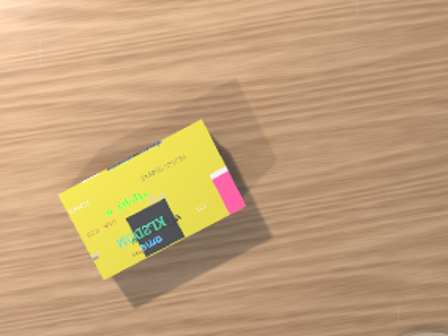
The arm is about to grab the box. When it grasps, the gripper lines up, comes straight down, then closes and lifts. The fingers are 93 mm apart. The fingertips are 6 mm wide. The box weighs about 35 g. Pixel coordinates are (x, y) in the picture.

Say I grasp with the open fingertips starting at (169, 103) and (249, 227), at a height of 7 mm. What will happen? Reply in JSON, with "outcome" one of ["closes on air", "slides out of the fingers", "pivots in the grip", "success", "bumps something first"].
{"outcome": "success"}
